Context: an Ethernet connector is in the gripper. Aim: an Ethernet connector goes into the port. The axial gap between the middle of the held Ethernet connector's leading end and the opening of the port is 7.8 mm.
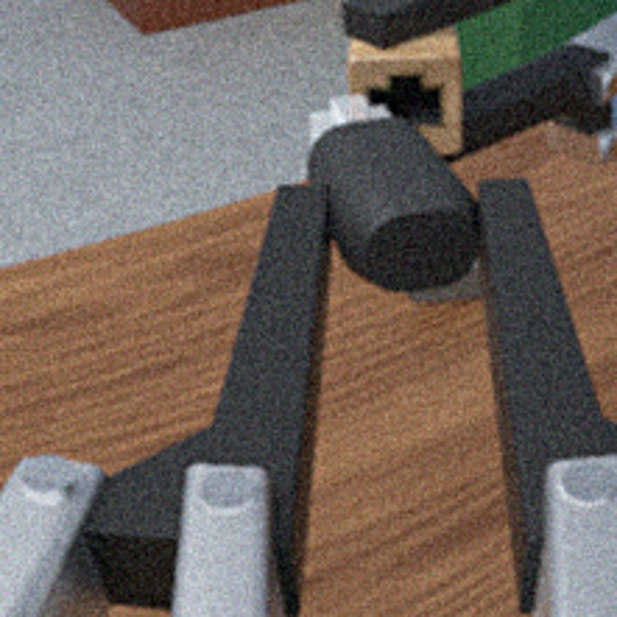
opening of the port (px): (405, 107)
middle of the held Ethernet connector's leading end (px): (347, 128)
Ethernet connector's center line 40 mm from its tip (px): (412, 235)
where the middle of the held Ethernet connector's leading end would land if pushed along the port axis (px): (349, 110)
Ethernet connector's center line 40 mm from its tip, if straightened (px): (332, 258)

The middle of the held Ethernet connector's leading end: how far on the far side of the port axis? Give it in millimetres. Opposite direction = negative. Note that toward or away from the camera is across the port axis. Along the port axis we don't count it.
1

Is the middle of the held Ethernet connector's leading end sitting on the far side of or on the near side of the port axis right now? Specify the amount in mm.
far side, 1 mm

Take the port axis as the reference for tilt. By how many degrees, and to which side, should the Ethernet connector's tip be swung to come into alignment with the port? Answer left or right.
13.7 degrees, right

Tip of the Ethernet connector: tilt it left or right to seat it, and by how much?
Right by 13.7°

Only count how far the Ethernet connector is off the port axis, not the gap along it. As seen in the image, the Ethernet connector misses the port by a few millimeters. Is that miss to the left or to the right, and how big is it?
To the left, 9 mm

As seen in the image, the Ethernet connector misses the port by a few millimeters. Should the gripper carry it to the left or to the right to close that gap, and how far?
To the right, 9 mm

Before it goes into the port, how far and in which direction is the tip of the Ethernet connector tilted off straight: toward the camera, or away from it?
4.6° away from the camera
